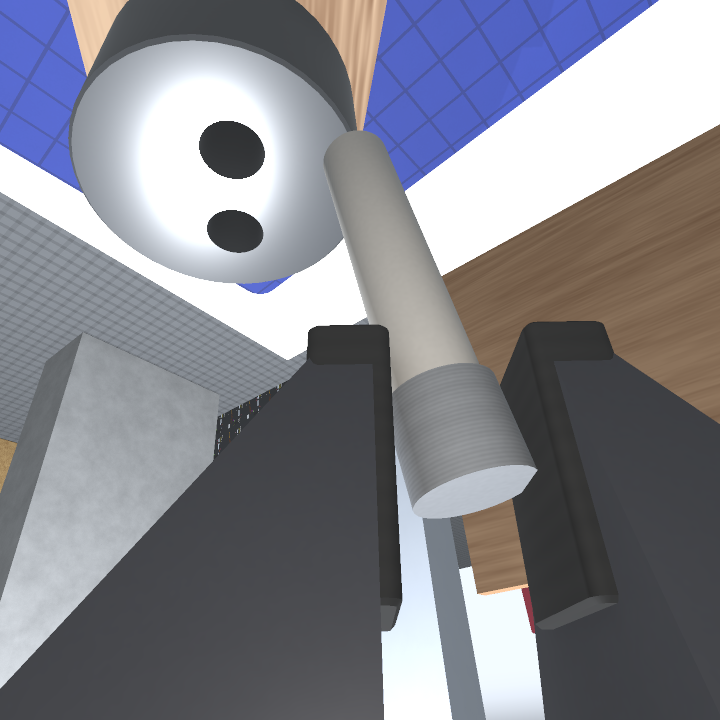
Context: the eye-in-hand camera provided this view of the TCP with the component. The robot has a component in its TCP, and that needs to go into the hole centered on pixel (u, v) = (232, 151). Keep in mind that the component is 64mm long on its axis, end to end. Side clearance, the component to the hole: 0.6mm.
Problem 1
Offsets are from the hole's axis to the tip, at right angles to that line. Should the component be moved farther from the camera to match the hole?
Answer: Yes
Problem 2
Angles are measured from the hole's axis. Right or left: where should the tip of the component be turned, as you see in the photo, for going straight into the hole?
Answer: right
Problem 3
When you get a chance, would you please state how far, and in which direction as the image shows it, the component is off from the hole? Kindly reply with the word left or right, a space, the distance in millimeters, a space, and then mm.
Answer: right 23 mm
